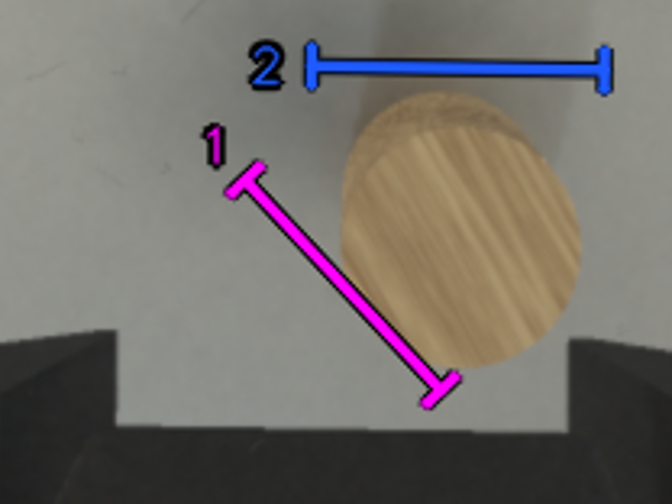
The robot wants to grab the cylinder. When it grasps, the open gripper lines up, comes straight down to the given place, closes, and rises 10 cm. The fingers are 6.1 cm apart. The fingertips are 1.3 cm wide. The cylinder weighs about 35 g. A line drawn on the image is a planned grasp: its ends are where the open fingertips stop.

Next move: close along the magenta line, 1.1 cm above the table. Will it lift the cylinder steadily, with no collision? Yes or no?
No
